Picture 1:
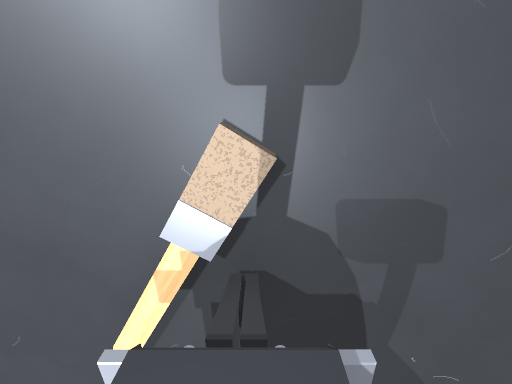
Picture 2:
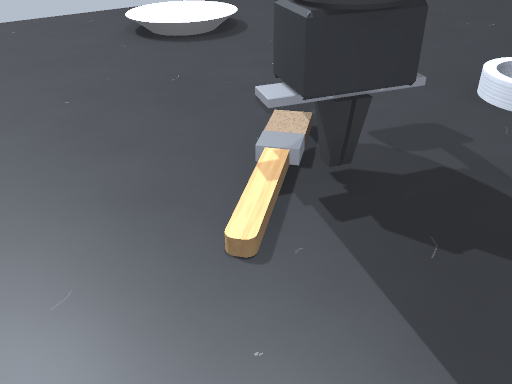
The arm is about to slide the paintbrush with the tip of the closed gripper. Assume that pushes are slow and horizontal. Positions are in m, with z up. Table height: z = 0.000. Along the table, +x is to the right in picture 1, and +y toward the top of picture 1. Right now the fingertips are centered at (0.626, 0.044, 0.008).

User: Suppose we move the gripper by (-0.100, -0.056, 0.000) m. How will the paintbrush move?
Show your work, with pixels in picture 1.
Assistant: The push goes from (244, 281) to (106, 342).
In picture 1, it goes mostly left.
The center of mass is at (184, 250).
The push's line passes below the center of mass.
Pushing left, below the center of mass, turns it clockwise.
Answer: It slides, and turns clockwise by about 15° (seen from above).

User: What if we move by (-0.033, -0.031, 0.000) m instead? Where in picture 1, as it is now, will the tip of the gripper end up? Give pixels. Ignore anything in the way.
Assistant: (197, 317)

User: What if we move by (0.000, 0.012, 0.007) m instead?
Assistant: (244, 273)

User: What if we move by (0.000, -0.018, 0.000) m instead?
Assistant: (245, 302)
